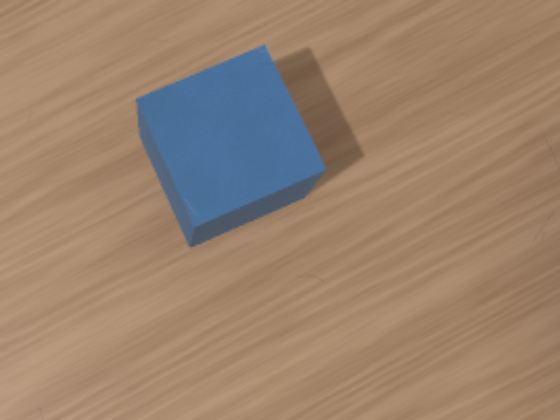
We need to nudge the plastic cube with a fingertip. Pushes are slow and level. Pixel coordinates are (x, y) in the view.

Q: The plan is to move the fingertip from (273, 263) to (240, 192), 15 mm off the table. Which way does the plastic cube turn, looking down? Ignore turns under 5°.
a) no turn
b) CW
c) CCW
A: a
